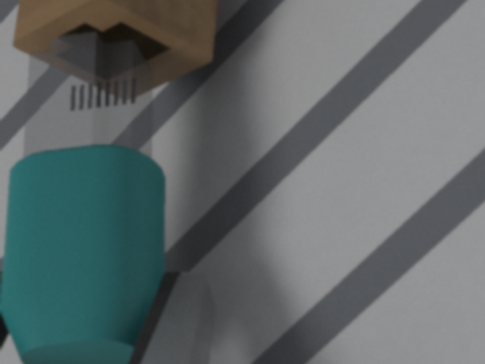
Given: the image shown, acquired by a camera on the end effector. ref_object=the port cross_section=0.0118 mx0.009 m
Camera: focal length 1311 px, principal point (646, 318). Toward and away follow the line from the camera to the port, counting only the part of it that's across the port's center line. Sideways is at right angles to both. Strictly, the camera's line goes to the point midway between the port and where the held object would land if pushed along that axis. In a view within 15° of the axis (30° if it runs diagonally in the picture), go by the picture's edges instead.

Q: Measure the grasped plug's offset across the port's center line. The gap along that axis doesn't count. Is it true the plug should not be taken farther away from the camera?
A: Yes
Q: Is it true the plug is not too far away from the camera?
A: No
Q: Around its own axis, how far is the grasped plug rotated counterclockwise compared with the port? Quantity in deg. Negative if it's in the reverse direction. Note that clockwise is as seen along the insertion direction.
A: -33
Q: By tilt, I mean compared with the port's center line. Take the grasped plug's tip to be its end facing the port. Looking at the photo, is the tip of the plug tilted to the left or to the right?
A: To the left.
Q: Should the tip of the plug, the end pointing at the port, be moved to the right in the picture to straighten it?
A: Yes
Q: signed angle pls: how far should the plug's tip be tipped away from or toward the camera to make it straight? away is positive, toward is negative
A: -6°
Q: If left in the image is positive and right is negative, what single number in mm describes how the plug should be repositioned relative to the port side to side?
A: -2.1 mm
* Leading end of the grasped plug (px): (92, 62)
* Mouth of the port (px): (113, 52)
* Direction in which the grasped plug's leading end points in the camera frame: [-0.14, -0.90, 0.41]
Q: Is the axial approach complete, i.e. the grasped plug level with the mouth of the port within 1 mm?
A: Yes
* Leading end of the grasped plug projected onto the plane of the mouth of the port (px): (93, 55)
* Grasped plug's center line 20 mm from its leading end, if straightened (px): (72, 219)
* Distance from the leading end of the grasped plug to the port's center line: 2.6 mm
